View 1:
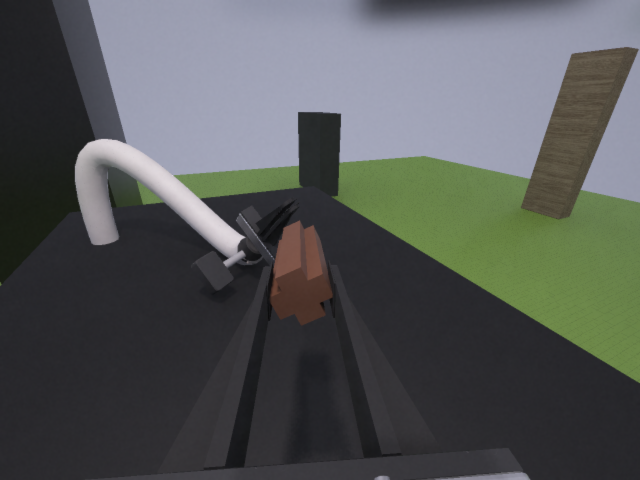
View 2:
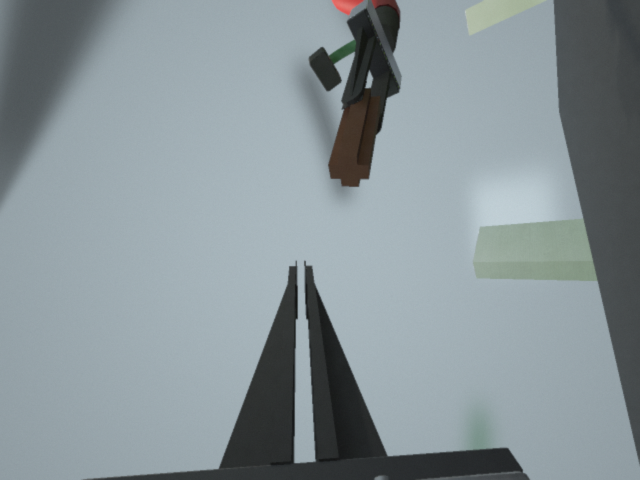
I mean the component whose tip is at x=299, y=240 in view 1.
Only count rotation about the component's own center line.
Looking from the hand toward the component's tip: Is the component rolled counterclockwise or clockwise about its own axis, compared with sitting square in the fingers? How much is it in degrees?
counterclockwise, 24°
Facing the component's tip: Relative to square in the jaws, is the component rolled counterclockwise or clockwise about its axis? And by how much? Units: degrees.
clockwise, 24°
